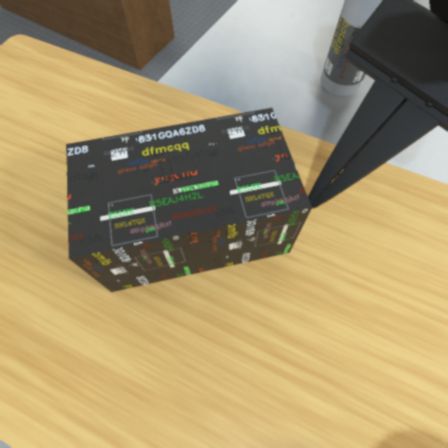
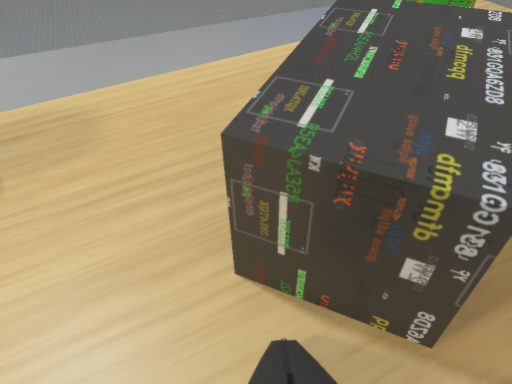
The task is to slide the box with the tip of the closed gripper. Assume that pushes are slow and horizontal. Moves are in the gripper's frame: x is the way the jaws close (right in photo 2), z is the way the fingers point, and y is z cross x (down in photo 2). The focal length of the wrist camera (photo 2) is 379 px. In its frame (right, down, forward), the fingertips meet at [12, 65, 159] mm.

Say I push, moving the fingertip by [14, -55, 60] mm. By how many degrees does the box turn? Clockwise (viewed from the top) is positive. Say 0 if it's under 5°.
14

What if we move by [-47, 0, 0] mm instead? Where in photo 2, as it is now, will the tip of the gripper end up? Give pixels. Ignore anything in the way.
[172, 351]

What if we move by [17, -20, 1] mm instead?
[322, 299]
